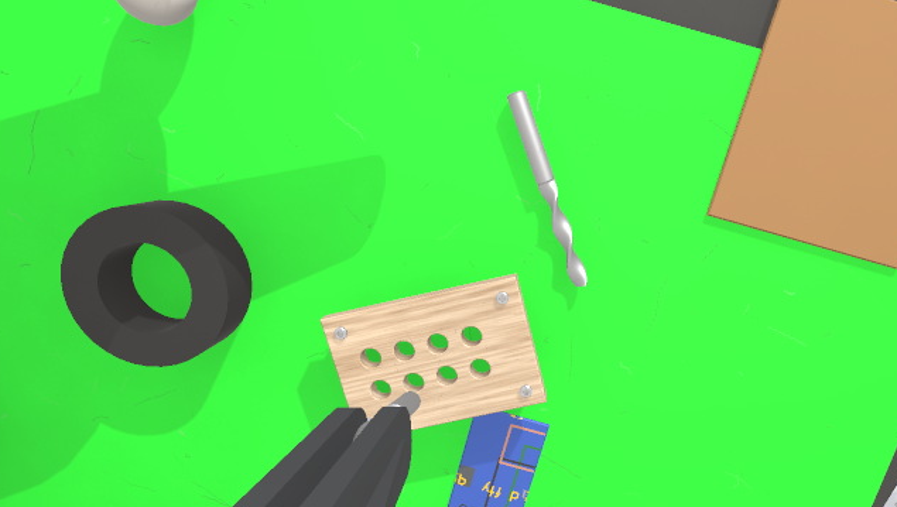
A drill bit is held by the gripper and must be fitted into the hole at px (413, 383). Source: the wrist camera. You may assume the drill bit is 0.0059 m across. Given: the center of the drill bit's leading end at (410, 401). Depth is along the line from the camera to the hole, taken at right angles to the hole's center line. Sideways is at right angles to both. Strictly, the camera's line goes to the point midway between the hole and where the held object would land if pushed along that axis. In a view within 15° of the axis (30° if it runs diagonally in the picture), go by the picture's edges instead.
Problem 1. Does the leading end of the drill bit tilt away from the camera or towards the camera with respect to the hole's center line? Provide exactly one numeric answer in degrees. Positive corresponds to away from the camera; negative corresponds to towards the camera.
+16

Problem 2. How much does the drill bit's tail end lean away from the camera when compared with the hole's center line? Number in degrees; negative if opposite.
-16

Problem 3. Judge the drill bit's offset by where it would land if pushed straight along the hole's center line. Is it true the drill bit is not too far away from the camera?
Yes

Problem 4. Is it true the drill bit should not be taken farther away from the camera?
No
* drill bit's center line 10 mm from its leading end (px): (405, 406)
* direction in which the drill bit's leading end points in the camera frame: [-0.08, 0.02, 1.00]
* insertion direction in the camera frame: [0.00, -0.25, 0.97]
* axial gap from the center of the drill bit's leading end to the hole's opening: 21 mm
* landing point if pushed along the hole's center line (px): (425, 375)
